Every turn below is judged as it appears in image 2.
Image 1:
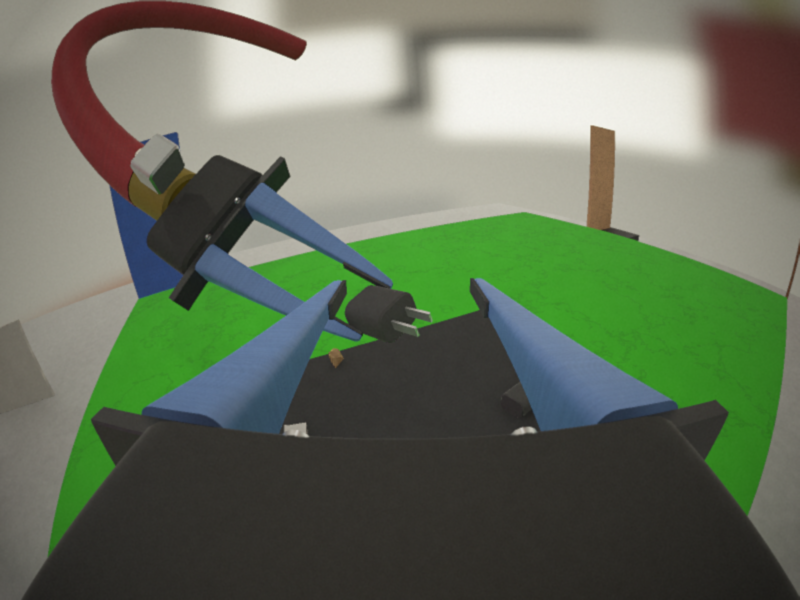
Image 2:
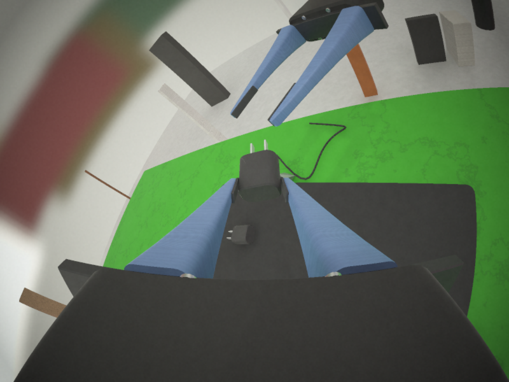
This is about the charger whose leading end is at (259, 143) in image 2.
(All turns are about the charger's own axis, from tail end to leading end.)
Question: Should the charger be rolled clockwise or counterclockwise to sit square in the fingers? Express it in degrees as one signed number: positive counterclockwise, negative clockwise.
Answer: -19
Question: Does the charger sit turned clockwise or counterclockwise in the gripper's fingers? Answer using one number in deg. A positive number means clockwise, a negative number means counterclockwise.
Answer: -19
